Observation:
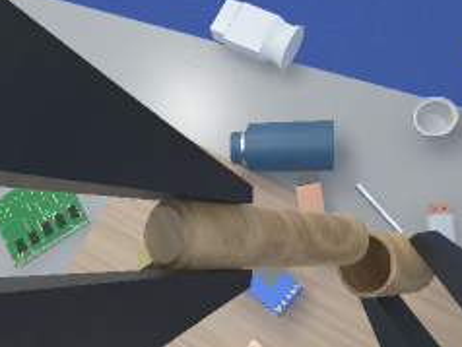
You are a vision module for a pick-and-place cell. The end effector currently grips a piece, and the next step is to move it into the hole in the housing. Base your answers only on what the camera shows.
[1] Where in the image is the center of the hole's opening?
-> x=364, y=264
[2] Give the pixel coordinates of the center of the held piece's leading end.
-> x=348, y=239
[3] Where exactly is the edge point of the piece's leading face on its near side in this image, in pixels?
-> x=366, y=239
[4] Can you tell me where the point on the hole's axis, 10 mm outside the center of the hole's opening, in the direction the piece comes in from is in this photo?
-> x=349, y=264
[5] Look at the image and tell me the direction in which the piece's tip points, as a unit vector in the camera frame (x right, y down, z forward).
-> [0.67, 0.00, 0.74]
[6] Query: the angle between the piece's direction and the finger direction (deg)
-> 9
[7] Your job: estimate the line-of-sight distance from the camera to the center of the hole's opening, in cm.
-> 22.0 cm
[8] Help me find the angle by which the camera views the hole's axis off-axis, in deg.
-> 31
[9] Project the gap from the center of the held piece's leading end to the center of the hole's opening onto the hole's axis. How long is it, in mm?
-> 1.1 mm
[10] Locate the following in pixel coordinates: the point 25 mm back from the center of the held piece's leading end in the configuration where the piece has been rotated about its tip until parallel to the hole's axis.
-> x=306, y=239
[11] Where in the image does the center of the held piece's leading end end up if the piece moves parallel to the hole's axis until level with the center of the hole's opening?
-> x=349, y=239
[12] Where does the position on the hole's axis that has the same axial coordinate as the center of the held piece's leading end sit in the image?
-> x=363, y=264
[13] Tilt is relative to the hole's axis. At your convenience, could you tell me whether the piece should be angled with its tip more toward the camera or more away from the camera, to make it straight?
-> Toward
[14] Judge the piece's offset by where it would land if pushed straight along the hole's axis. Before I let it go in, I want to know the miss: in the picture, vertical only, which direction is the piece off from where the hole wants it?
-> Up
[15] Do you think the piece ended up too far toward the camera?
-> No
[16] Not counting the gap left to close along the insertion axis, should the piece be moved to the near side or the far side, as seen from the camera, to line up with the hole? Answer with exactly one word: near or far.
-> near
